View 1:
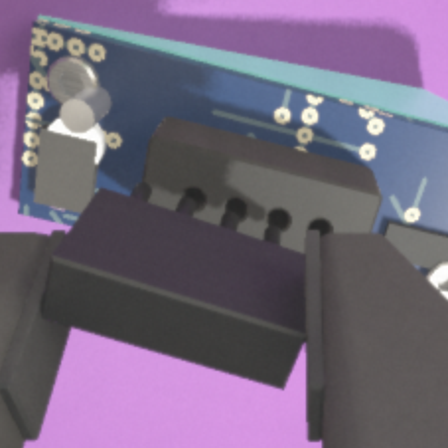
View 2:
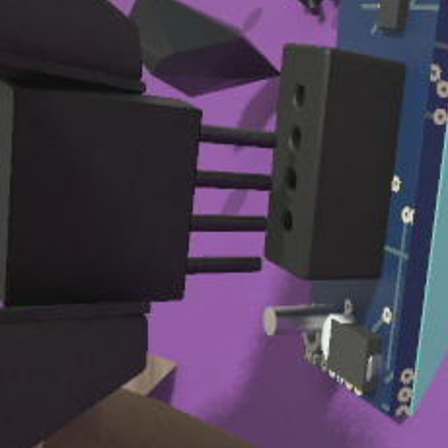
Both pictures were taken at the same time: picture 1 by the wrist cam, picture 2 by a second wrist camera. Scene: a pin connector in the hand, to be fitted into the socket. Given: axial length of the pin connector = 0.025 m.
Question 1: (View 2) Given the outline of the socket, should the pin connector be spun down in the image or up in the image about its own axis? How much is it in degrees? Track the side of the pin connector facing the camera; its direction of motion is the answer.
Up, 5 degrees

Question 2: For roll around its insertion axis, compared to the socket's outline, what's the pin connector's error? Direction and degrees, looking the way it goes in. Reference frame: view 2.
Clockwise 5°

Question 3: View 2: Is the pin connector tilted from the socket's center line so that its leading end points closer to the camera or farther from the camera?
Farther

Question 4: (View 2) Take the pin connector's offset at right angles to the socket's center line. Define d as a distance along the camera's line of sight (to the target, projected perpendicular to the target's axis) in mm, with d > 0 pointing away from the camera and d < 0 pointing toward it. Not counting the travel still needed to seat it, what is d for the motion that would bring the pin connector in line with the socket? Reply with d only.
-0.7

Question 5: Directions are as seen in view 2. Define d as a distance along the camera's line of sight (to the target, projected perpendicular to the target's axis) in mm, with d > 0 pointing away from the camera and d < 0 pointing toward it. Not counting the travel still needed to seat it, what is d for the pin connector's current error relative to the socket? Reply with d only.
0.7

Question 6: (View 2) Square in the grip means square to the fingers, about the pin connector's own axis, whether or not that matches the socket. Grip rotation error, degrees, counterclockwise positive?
-19°

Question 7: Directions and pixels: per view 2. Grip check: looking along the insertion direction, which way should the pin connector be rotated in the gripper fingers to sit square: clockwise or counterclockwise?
Counterclockwise

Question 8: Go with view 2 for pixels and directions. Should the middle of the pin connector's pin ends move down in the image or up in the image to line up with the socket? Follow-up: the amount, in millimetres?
Up, 5.4 mm

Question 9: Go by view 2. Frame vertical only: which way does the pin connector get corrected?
Toward the top
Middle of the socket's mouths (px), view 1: (257, 215)
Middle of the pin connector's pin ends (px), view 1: (208, 212)
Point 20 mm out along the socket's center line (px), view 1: (248, 292)
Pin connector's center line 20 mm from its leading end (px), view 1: (181, 299)
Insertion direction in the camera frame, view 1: [0.00, -0.47, 0.88]
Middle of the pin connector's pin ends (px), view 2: (265, 203)
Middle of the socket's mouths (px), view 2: (292, 159)
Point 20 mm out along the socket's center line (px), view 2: (95, 141)
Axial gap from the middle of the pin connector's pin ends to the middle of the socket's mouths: 2.7 mm
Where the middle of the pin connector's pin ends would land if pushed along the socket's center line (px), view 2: (288, 204)
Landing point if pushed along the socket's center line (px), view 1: (211, 204)

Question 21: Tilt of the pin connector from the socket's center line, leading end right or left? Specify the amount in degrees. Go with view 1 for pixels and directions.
Right, 1 degree
